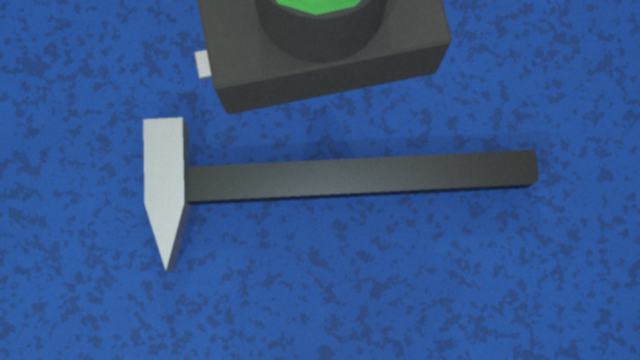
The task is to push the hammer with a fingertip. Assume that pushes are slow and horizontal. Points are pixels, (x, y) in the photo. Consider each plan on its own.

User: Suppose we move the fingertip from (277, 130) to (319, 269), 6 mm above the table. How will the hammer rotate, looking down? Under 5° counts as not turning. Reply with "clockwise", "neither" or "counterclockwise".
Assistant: clockwise

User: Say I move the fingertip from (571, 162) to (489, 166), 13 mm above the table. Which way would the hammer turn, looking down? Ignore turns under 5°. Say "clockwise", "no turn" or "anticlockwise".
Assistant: no turn

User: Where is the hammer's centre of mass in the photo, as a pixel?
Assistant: (193, 180)

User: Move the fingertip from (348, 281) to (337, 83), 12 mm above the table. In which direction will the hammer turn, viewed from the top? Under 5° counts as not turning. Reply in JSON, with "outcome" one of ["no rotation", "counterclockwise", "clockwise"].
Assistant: {"outcome": "counterclockwise"}

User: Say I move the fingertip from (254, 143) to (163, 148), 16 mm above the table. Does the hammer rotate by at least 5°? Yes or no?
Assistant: Yes

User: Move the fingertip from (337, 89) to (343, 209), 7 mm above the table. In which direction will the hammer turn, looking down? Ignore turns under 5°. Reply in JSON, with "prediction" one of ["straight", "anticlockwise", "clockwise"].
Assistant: {"prediction": "clockwise"}

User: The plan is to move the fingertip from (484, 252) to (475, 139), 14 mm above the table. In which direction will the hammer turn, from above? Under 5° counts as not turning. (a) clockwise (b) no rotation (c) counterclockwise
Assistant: c

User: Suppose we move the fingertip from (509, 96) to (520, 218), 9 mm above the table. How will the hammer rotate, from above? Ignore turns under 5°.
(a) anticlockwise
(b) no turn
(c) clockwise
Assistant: c

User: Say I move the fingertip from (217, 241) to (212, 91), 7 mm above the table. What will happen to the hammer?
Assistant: It slides, and turns counterclockwise by about 50° (seen from above).

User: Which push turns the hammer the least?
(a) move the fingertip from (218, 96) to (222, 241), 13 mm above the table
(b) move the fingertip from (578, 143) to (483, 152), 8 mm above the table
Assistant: (b)

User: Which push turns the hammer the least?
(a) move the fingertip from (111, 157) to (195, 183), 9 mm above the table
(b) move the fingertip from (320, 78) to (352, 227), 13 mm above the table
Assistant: (a)
